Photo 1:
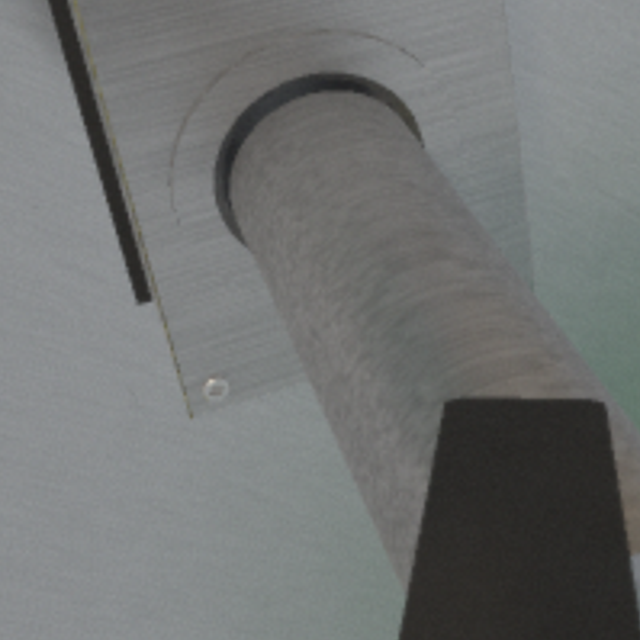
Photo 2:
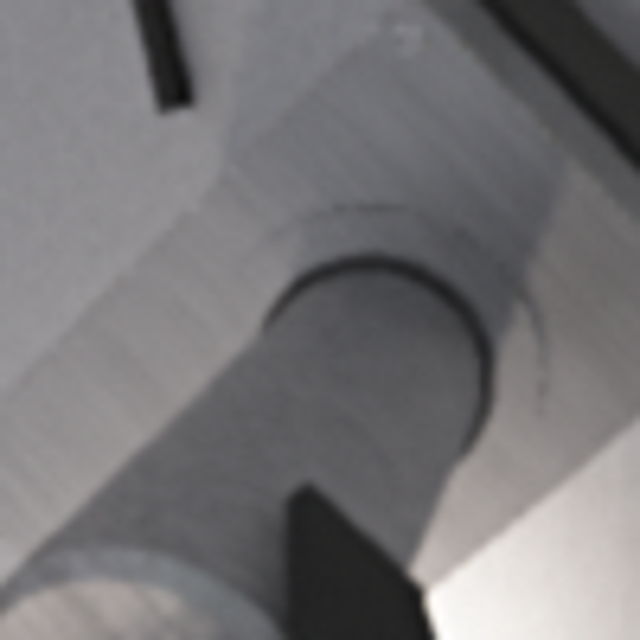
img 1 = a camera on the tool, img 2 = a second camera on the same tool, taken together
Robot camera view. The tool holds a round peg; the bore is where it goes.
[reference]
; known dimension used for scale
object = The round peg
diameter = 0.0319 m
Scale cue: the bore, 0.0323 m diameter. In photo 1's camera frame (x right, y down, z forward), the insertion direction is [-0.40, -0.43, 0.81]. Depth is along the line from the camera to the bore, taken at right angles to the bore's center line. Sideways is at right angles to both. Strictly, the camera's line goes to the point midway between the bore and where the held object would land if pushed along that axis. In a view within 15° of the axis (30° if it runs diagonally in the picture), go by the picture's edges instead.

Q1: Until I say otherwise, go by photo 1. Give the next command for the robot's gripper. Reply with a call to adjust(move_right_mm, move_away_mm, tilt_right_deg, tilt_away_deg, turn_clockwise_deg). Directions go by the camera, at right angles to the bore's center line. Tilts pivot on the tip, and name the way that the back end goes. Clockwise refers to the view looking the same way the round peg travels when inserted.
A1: adjust(0.0, 0.0, 0, -1, 0)
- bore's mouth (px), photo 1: (322, 172)
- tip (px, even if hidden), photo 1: (323, 174)
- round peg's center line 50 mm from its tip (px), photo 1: (419, 335)
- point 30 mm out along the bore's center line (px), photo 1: (375, 259)
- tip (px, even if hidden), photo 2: (372, 376)
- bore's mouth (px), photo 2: (373, 375)
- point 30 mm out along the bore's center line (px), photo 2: (331, 436)
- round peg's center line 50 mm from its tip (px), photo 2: (298, 486)
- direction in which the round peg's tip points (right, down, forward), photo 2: [0.24, -0.15, 0.96]
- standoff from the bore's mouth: 1 mm
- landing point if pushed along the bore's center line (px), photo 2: (373, 375)
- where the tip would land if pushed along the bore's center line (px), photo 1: (322, 172)

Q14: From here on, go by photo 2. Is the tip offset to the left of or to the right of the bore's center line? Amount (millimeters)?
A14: 0 mm

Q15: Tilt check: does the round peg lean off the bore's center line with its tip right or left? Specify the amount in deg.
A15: 0°
